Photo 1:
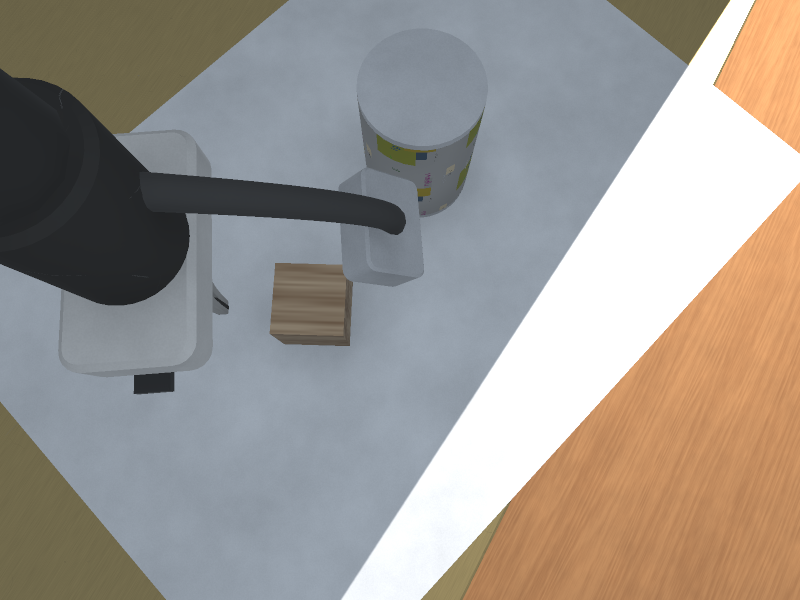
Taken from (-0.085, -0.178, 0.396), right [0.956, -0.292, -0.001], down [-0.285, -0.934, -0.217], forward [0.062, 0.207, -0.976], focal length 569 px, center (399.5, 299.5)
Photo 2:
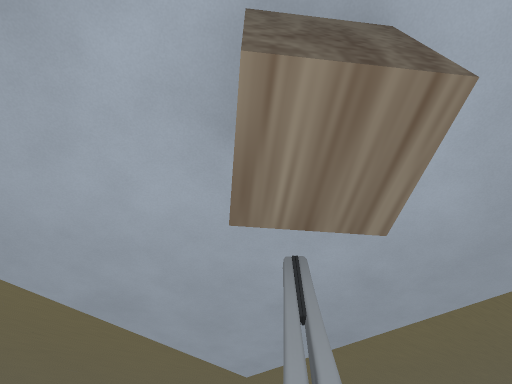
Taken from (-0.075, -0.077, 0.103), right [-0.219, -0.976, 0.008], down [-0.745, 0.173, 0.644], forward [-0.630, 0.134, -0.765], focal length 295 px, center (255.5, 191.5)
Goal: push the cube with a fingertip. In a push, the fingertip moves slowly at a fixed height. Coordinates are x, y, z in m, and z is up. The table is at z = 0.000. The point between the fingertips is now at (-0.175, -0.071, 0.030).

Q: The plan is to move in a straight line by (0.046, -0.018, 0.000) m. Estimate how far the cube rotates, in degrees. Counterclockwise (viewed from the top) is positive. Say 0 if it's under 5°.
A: 11

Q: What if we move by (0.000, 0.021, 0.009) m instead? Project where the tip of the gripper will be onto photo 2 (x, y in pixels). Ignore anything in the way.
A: (244, 285)
